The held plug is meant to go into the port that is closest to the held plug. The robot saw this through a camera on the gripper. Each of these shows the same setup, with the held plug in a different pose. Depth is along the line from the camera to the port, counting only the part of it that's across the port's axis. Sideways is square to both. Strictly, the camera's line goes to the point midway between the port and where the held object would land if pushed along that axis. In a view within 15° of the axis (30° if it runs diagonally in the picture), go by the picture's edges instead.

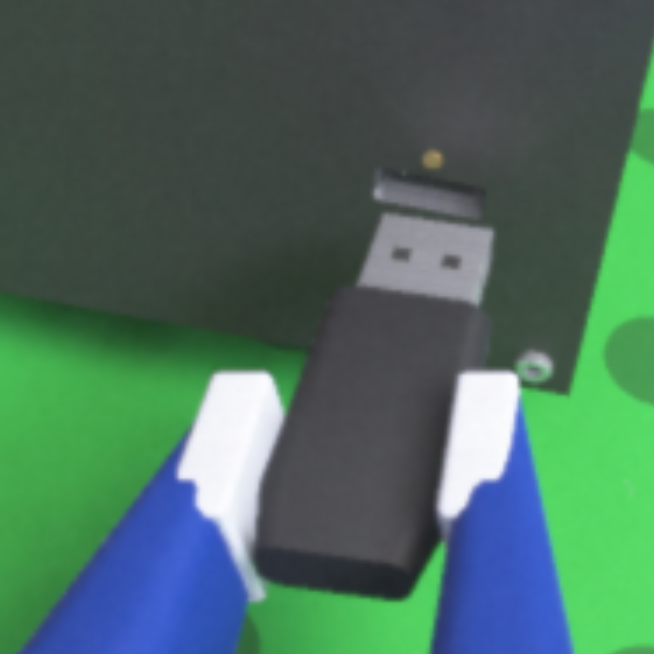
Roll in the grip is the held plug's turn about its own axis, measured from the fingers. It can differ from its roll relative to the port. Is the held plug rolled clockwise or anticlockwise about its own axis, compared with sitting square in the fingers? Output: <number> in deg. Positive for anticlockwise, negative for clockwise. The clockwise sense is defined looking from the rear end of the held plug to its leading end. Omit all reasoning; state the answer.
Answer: -8
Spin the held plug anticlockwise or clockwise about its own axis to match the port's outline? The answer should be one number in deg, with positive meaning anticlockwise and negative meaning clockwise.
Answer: -3

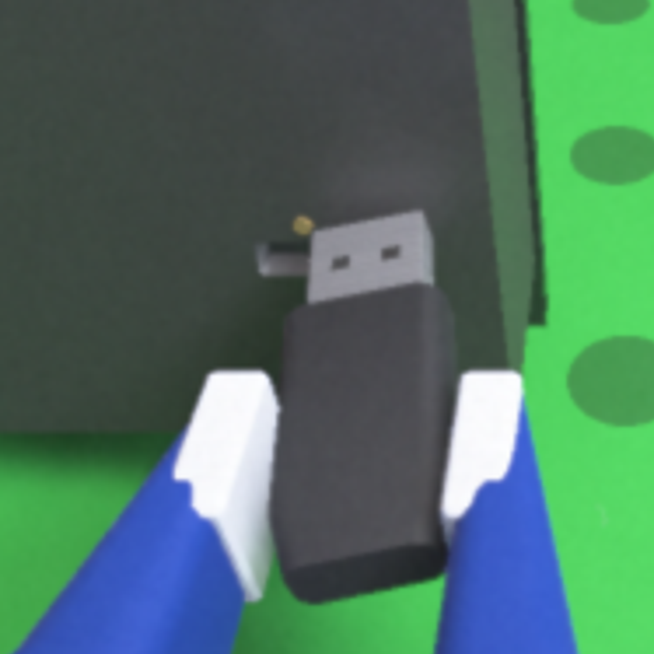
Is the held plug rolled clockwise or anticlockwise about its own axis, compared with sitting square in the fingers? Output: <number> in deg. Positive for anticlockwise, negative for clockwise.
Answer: 7
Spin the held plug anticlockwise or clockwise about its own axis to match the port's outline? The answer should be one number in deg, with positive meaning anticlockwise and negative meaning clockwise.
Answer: -7
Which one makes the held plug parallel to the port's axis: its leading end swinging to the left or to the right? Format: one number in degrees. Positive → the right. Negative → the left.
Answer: 10

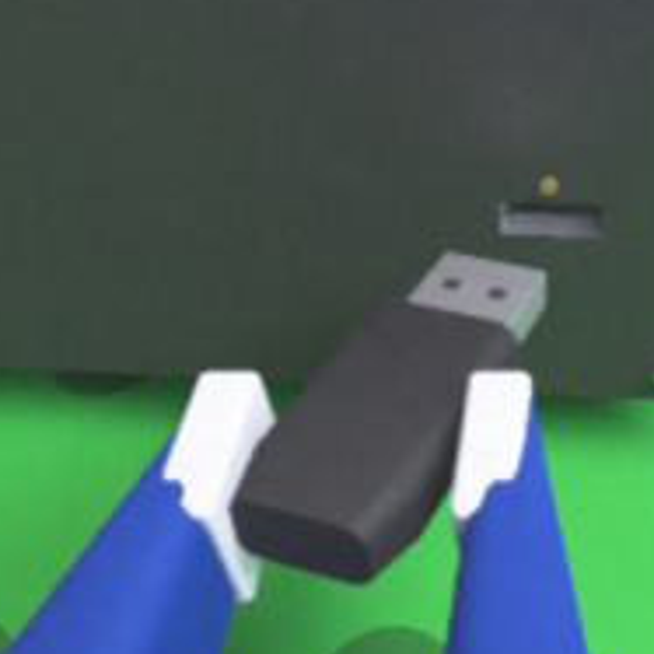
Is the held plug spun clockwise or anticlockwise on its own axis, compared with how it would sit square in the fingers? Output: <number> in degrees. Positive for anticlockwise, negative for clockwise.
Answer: -2
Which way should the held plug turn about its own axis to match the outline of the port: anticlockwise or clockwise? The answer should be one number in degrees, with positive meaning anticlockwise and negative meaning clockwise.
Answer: 0
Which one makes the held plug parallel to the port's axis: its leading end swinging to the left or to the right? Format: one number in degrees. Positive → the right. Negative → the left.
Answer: -15

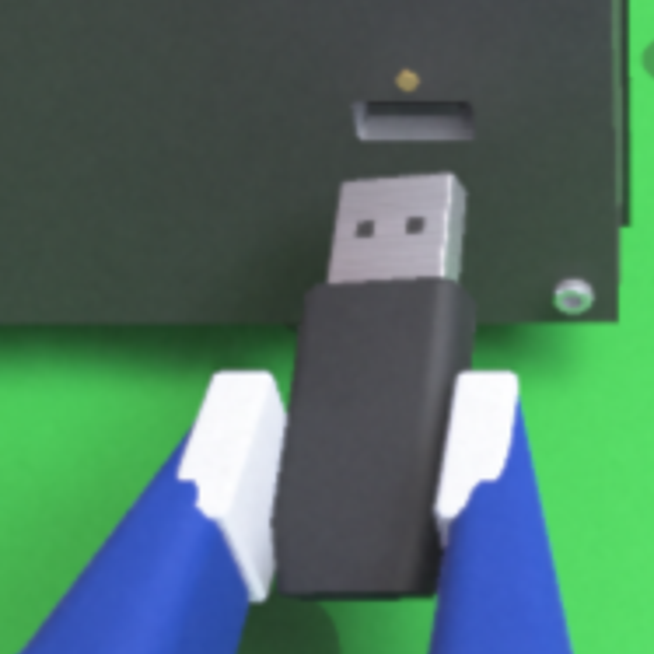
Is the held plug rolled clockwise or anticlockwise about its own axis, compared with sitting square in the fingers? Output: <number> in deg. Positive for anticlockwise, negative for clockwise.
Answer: 11
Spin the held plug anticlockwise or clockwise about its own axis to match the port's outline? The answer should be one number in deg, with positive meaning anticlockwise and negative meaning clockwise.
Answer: -11
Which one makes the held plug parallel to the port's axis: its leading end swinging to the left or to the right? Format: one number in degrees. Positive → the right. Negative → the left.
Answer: 6

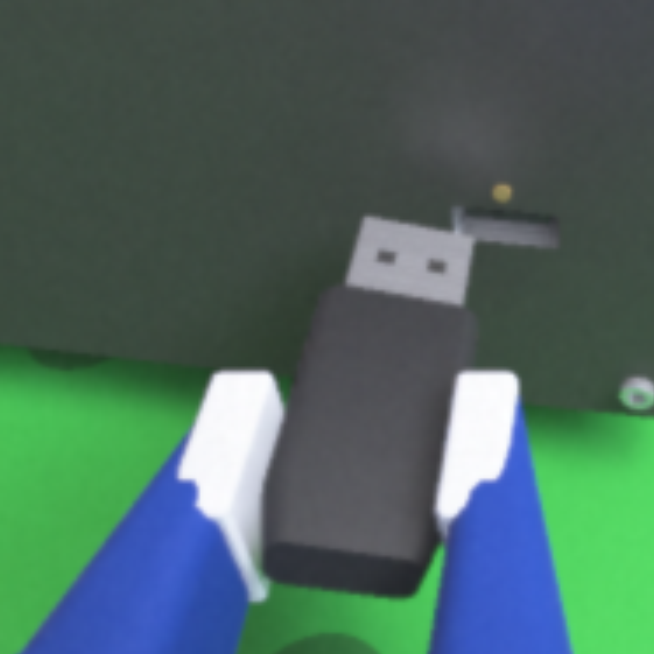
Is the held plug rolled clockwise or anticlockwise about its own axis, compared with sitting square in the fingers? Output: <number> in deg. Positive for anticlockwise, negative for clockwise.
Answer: -15
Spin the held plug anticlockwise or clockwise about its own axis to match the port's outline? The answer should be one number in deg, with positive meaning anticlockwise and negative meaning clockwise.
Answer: 15
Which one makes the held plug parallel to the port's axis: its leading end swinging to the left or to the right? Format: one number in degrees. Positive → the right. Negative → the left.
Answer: 8
